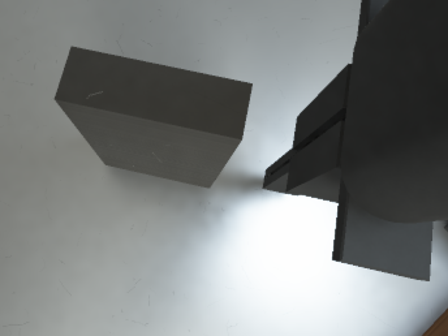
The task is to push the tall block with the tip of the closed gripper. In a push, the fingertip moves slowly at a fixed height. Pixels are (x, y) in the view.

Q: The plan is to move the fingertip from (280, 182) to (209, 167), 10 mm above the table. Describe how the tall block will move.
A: It slides along with almost no turn.
